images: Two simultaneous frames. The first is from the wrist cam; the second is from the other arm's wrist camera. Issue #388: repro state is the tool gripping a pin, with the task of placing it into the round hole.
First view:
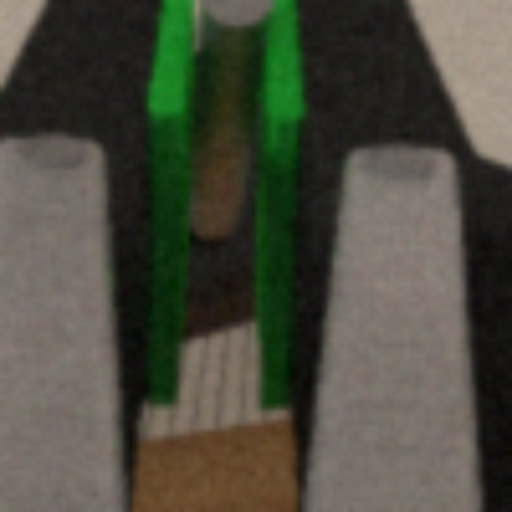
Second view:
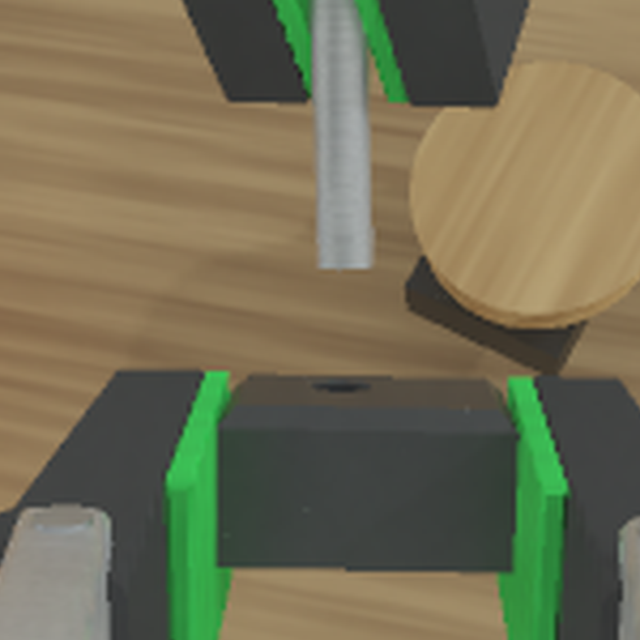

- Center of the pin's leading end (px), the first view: (212, 211)
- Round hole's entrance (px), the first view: (205, 222)
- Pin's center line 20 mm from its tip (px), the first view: (220, 137)
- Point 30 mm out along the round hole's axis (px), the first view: (206, 119)
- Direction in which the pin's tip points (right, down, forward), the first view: [-0.05, 0.36, 0.93]
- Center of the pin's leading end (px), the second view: (345, 266)
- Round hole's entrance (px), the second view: (340, 386)
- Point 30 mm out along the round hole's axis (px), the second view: (344, 84)
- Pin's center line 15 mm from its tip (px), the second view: (341, 115)
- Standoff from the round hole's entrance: 11.9 mm
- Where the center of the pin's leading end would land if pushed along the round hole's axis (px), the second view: (343, 381)
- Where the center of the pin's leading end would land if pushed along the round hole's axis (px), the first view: (211, 247)
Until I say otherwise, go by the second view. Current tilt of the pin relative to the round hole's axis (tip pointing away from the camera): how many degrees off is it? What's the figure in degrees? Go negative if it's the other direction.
0
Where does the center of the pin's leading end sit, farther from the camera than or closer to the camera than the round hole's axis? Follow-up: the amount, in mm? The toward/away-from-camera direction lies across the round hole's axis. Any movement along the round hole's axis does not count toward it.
2.9 mm farther
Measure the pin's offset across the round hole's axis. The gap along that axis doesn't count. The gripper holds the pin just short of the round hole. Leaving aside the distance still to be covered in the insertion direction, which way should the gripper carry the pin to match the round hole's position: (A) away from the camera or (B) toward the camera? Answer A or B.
B
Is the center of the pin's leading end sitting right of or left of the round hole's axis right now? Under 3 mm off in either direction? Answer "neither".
neither
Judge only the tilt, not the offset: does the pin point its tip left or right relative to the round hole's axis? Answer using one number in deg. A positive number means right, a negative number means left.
+2
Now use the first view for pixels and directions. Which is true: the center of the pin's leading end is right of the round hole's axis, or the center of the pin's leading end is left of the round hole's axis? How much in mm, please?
0.6 mm right
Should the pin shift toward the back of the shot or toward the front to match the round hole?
Toward the back
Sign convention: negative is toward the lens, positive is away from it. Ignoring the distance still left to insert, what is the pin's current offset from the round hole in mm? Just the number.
-2.9
